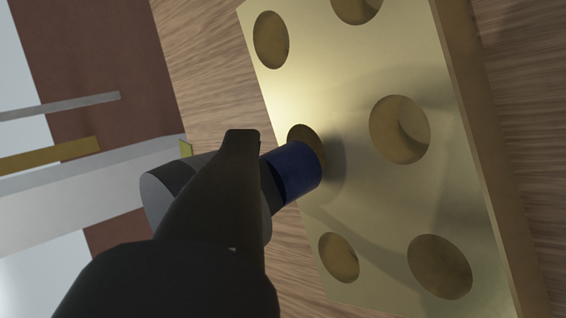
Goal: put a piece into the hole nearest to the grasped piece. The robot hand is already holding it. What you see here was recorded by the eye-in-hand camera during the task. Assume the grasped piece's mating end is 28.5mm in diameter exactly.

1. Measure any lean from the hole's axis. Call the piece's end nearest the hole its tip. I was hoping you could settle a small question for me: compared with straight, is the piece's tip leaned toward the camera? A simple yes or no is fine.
Yes
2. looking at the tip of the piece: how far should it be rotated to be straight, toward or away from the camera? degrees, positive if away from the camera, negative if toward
+4°
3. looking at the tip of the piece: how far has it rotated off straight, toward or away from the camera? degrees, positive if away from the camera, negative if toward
-4°
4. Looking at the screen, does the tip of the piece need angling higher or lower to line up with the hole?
Lower
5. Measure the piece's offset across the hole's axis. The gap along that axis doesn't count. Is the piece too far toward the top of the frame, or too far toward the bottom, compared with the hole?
Too far toward the bottom
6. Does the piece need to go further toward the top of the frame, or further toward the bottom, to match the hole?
Further toward the top
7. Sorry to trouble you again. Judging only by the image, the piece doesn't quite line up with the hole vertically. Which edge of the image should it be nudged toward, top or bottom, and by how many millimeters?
Top, 6.4 mm
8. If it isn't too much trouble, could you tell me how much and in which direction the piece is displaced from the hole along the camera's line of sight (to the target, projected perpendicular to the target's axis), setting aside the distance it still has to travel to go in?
3.3 mm toward the camera
